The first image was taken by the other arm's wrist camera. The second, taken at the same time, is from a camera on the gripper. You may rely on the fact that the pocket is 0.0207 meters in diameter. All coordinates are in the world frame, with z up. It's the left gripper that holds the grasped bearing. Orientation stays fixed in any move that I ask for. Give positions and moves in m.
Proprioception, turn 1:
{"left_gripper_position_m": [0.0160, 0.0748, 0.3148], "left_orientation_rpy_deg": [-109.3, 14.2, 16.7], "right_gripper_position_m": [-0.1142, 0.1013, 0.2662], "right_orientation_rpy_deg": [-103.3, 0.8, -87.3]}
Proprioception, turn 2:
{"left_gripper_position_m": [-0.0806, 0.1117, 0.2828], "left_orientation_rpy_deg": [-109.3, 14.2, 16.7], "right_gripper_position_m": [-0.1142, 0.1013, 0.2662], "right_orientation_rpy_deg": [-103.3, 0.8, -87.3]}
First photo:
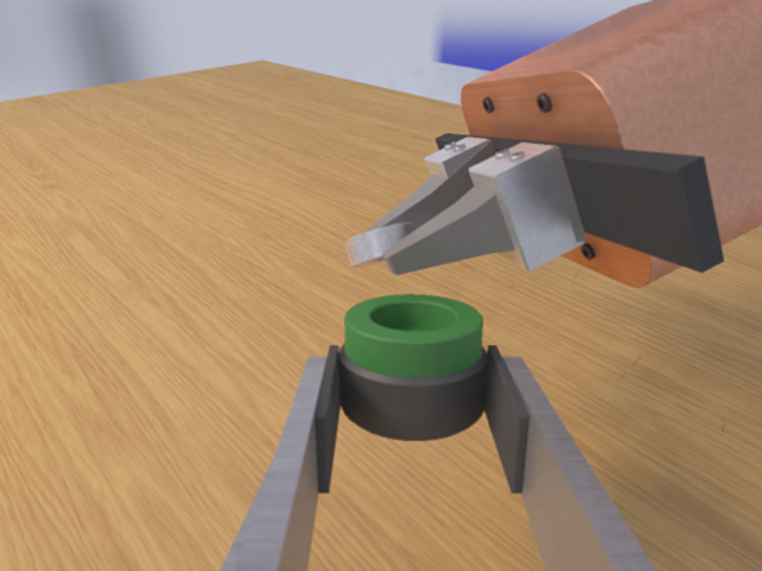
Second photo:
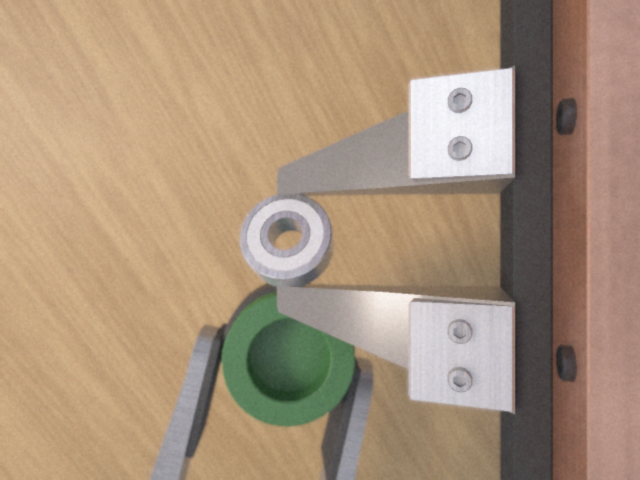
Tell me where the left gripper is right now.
[-0.0806, 0.1117, 0.2828]

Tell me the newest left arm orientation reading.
[-109.3, 14.2, 16.7]
